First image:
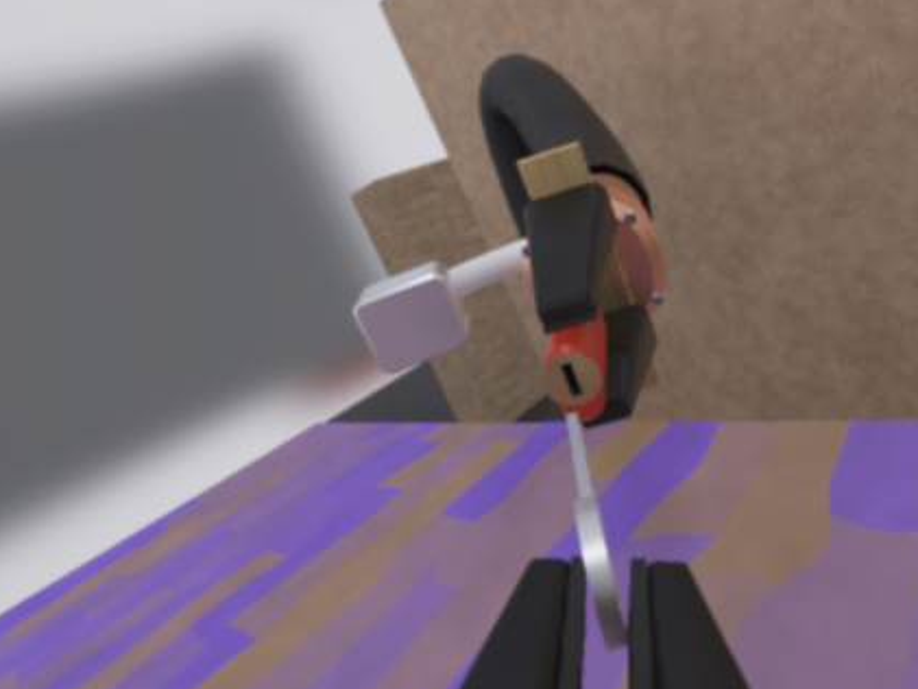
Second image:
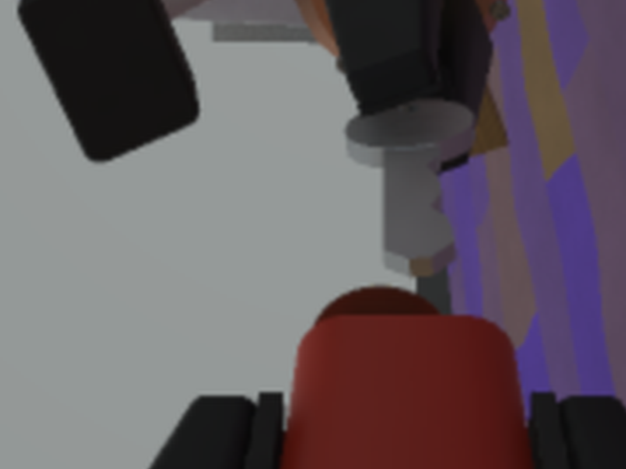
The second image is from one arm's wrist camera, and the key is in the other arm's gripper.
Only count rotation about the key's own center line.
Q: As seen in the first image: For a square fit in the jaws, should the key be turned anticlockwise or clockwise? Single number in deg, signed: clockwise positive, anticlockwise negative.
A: 14
